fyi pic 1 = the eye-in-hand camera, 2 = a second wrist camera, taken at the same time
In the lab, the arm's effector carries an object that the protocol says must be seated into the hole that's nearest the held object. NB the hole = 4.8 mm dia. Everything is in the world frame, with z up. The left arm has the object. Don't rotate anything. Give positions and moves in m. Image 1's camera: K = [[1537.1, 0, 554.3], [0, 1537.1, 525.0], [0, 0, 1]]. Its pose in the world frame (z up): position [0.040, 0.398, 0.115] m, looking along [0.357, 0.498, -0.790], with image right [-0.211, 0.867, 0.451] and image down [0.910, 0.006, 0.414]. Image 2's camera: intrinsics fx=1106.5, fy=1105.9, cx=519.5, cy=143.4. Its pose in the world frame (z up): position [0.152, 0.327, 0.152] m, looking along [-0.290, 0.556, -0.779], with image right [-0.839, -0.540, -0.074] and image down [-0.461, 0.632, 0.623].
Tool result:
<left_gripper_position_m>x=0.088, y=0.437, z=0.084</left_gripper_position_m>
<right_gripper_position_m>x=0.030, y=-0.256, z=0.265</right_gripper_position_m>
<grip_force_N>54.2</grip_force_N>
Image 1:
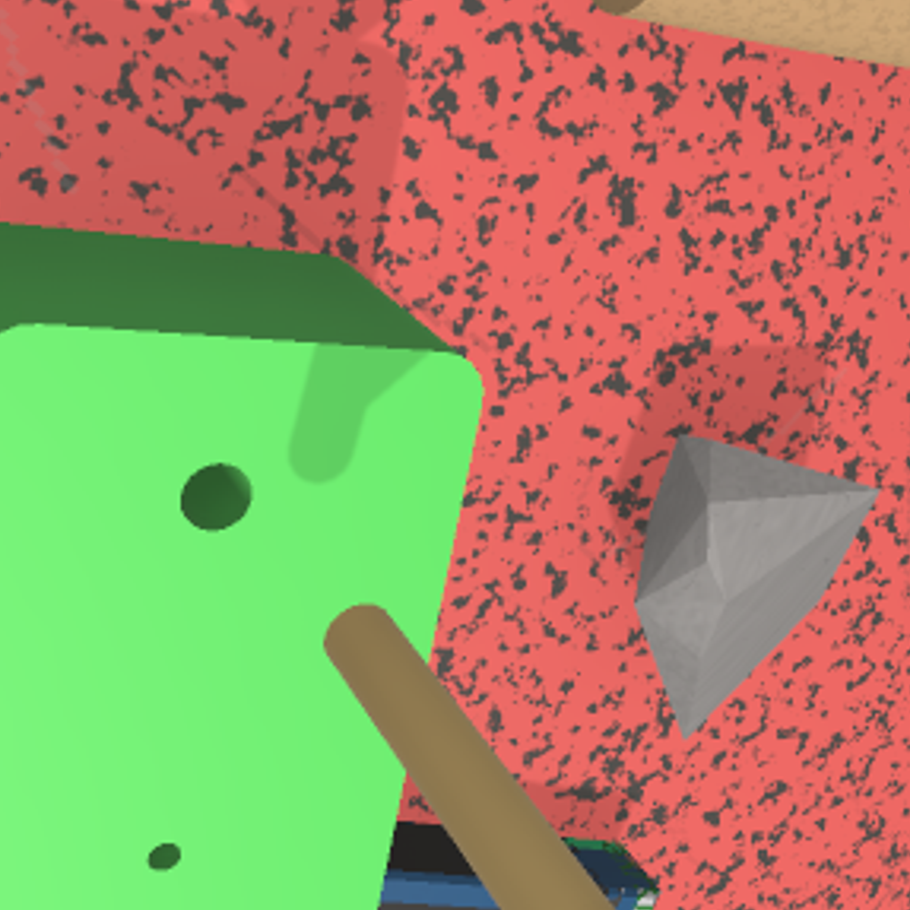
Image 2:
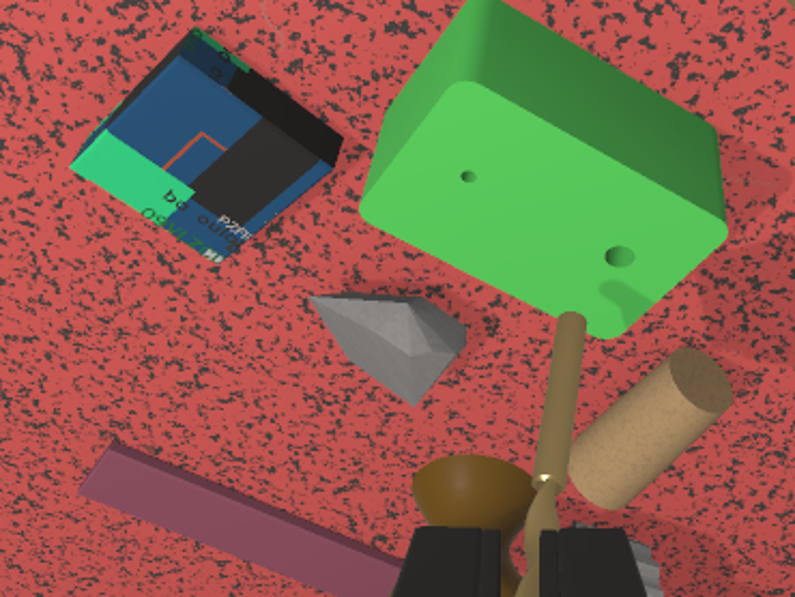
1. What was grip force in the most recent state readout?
54.2 N
